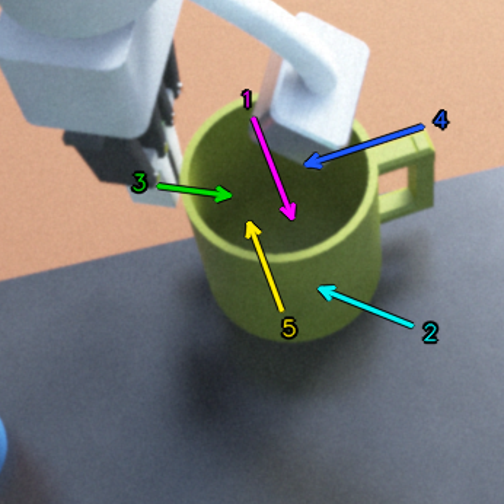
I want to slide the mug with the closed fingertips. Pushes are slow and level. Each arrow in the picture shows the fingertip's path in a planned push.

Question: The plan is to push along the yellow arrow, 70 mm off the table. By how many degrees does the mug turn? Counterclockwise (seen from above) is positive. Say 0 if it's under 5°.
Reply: -25
